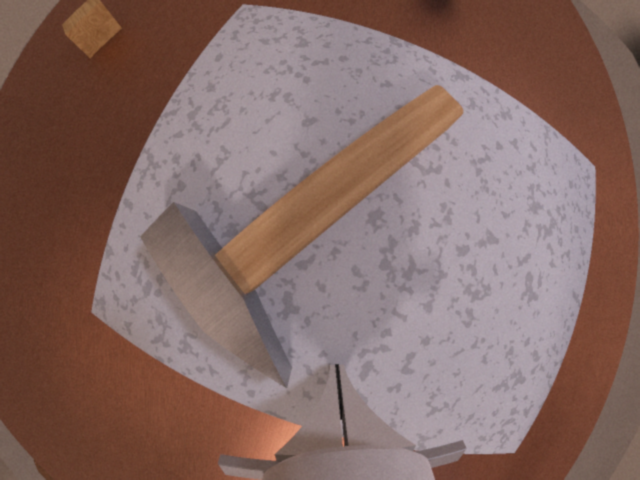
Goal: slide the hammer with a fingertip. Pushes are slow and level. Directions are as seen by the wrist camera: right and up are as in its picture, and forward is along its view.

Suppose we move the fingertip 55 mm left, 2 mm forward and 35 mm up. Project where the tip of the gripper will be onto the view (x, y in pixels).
(243, 317)

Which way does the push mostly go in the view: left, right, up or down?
left

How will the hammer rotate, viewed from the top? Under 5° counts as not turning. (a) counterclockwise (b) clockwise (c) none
b

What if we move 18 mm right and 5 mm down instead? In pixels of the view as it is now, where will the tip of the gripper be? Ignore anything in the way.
(364, 378)

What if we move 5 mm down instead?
(336, 379)

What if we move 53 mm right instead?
(419, 367)
